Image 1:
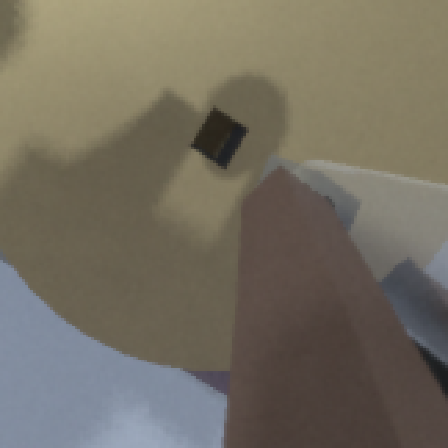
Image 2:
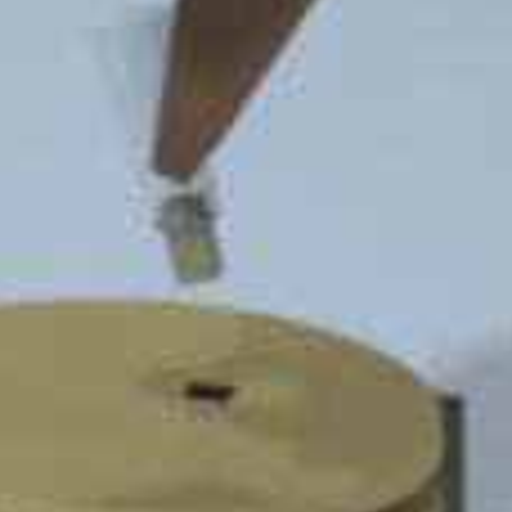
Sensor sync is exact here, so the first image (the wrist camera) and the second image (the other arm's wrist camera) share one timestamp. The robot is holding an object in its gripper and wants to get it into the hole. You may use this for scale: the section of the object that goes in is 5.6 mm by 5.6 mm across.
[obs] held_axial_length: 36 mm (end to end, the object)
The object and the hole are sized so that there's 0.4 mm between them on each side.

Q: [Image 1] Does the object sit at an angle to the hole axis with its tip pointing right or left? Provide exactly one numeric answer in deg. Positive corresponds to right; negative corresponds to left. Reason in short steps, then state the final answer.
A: Tip at [277, 188]
20 mm back along its center line: [389, 239]
If it were straight, that would be at [369, 294]
The difference has a component of 24.4 px right
At about 9.94 px/mm, that's 24.4 / 9.94 = 2.5 mm
Its tail end leans asin(2.5 / 20) = 7° that way, so its tip points left
Answer: -7
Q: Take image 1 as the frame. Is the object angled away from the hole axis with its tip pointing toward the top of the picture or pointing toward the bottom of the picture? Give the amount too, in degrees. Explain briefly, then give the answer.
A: Tip at [277, 188]
20 mm back along its center line: [389, 239]
If it were straight, that would be at [369, 294]
The difference has a component of 48.0 px toward the top of the picture
At about 11.41 px/mm, that's 48.0 / 11.41 = 4.2 mm
Its tail end leans asin(4.2 / 20) = 12° that way, so its tip points toward the bottom of the picture
Answer: down, 12 deg
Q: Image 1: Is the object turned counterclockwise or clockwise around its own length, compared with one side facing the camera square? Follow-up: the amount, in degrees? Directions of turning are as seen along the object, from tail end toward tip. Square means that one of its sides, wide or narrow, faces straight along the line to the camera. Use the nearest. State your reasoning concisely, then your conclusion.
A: Across its tip, its midline runs from [267, 211] to [288, 166]
Square to the camera, that would run from [270, 213] to [284, 164]
So it's rolled about 10° clockwise
Answer: clockwise, 10 deg
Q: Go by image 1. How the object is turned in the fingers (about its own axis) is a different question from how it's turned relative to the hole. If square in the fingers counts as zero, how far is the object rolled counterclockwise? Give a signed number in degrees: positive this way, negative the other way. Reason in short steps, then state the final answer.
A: Across its tip, its midline runs from [267, 211] to [288, 166]
Square in the fingers, that would run from [267, 211] to [287, 166]
So it's rolled about 0°
Answer: 0
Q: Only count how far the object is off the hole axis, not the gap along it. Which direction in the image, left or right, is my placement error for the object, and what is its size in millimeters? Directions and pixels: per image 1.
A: Right, 2.1 mm
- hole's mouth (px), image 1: [219, 137]
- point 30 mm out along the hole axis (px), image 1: [323, 265]
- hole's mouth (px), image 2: [208, 392]
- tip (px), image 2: [201, 277]
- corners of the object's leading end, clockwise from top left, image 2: [185, 274], [224, 268], [218, 280], [177, 287]
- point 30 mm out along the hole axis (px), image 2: [206, 168]
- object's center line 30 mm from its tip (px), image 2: [144, 60]
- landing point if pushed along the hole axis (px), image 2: [202, 387]
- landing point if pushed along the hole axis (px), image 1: [233, 137]
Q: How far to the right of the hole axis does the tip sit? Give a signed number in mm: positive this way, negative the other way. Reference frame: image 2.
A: -0.8
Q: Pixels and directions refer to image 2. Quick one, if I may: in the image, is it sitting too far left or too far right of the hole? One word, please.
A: left
